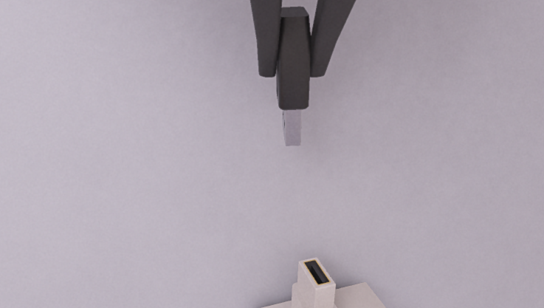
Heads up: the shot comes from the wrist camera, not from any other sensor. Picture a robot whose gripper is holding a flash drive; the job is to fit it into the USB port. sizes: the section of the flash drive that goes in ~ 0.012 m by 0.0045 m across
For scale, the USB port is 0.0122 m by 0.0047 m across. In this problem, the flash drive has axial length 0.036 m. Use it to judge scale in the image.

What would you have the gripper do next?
Tilt the flash drive's back end 8° away from the viewer, pivoting on its leading end. Roll it 17° anticlockwise, as seen from its back end. Move the flash drive 10.7 mm to the right and 4.5 mm away from the viewer. Then push it straight in.

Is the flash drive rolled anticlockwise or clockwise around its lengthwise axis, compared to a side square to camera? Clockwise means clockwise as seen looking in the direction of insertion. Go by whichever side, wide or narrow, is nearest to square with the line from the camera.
Anticlockwise

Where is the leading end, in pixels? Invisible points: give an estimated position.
x=291, y=136

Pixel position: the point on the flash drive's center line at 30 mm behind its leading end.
x=292, y=35

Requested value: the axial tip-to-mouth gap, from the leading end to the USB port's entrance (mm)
55.0 mm

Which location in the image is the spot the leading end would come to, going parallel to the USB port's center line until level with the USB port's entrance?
x=286, y=277
